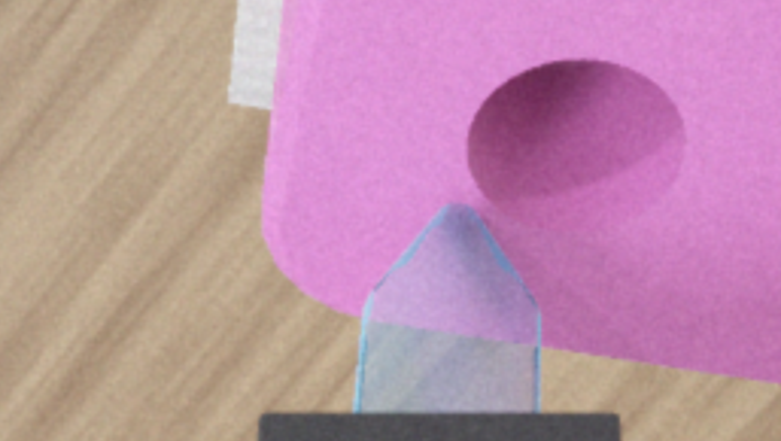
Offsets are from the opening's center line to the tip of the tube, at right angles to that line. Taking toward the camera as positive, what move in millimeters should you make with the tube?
4.7 mm

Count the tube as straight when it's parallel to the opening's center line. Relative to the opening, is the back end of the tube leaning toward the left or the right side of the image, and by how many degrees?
Toward the left side, 2 degrees

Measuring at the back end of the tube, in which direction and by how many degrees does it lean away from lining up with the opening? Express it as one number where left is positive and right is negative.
+2°

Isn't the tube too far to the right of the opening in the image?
No

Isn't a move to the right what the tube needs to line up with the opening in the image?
Yes
